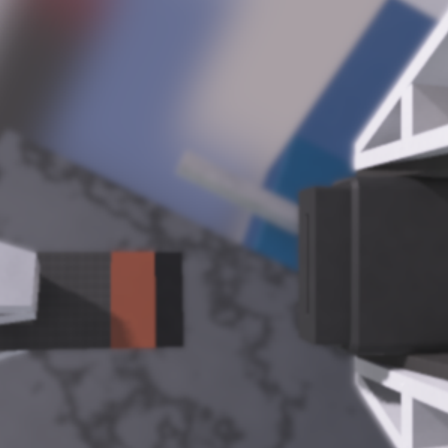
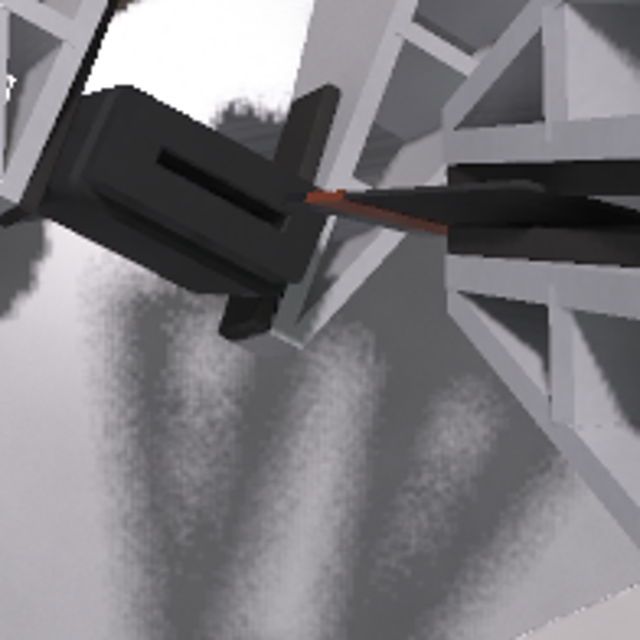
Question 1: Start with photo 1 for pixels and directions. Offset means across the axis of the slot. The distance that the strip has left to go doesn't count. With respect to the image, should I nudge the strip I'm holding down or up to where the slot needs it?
up
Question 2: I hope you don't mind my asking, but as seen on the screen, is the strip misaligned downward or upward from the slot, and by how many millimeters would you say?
Downward, 5 mm
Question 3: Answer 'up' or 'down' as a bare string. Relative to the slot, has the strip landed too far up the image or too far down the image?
down
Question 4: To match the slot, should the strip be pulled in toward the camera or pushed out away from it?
Pulled in
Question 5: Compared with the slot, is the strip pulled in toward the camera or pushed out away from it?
Pushed out
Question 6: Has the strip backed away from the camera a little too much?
Yes
